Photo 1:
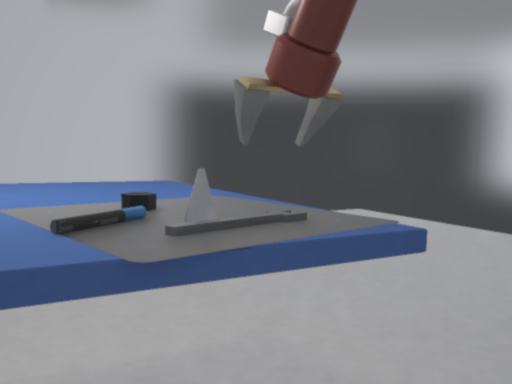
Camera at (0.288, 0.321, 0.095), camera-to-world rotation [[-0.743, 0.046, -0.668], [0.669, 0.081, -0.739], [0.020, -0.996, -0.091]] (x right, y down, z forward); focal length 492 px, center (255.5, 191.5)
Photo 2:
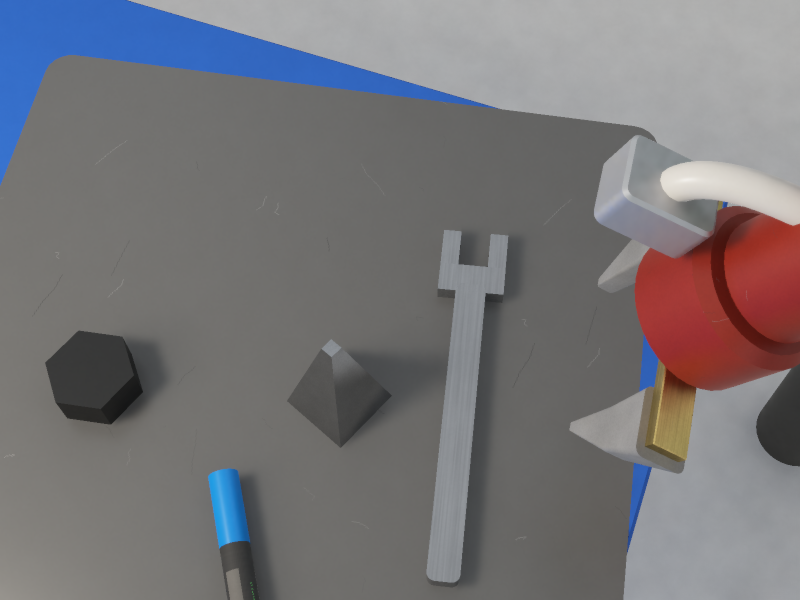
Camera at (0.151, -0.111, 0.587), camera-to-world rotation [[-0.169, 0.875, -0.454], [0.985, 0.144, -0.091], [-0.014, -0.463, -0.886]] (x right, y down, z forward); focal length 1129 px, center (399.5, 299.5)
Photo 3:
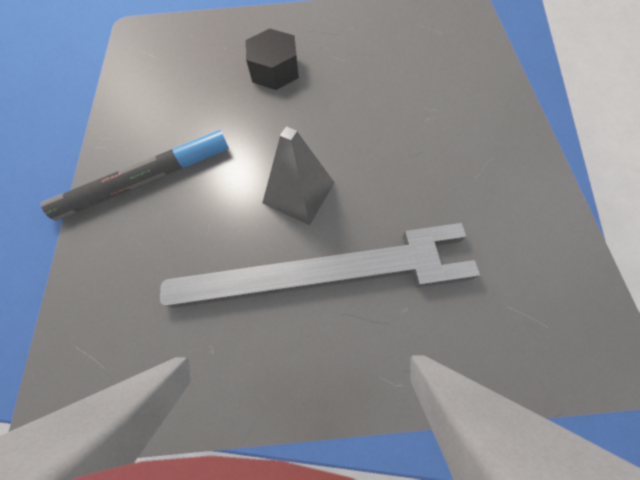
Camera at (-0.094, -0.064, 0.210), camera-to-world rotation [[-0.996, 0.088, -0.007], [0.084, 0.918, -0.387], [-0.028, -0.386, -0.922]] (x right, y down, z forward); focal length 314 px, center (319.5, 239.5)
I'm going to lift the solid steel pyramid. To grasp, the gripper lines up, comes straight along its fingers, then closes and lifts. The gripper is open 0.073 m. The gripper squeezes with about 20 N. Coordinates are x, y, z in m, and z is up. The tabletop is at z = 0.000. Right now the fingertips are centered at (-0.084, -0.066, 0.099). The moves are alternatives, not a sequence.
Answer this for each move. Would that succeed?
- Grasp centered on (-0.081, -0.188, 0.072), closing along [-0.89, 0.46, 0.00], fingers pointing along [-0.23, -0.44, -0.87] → No
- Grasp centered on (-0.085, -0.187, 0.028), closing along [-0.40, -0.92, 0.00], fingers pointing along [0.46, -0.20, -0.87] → Yes
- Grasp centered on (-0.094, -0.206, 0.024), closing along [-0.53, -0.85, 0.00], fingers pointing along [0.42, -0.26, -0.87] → Yes
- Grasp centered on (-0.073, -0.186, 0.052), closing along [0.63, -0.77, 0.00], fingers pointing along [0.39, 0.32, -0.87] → No
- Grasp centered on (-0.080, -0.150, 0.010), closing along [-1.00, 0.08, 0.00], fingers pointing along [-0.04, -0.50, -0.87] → No
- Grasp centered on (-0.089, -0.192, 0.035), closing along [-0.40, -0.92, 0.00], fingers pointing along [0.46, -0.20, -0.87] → Yes
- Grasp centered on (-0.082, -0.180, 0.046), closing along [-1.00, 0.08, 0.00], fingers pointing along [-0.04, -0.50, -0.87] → No
